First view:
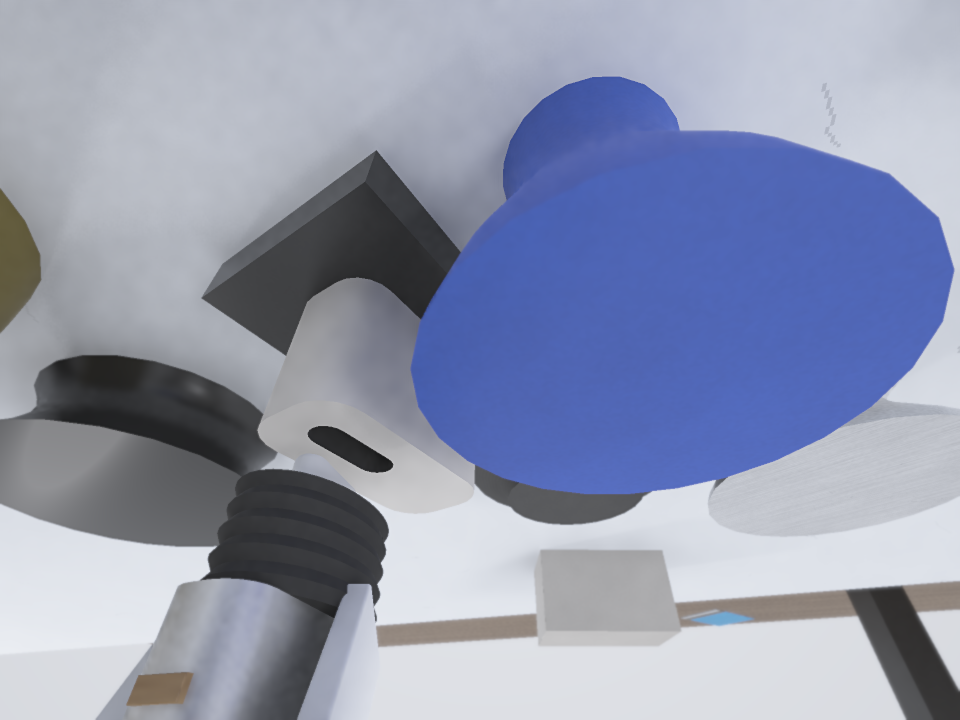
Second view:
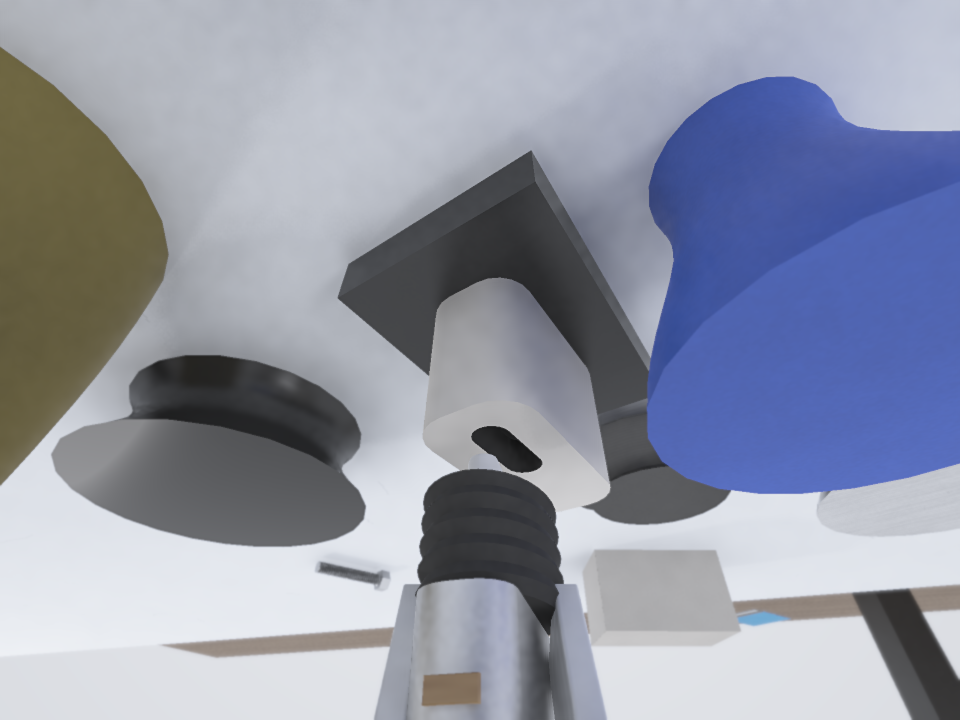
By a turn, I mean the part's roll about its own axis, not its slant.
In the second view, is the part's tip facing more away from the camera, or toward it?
Away

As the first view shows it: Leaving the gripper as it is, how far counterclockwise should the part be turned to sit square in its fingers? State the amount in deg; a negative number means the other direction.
-14
